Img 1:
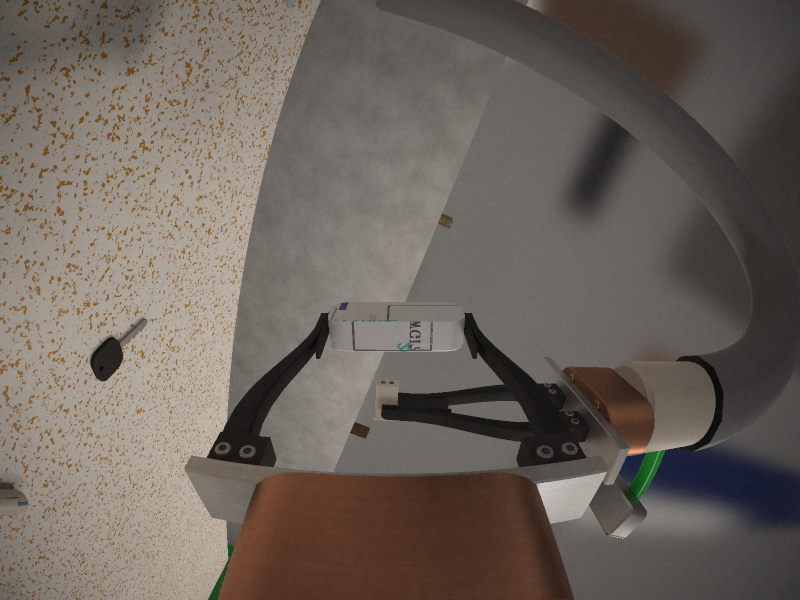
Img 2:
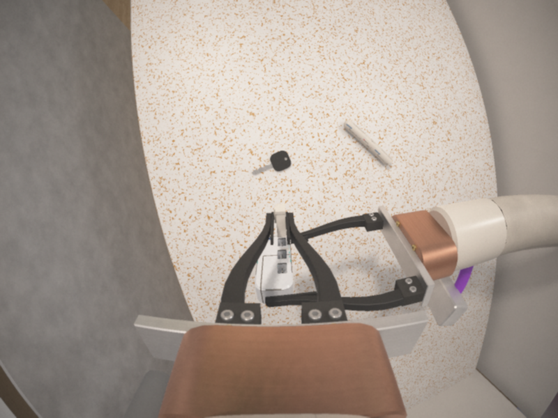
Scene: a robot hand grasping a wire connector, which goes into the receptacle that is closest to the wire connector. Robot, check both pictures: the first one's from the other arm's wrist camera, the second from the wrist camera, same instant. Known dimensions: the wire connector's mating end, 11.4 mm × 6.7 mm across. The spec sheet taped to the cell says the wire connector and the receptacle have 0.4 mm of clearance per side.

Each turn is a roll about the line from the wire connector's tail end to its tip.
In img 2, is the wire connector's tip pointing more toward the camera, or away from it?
Away

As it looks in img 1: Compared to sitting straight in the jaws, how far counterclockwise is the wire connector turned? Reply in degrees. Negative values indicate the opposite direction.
0

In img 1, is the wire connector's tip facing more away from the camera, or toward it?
Toward
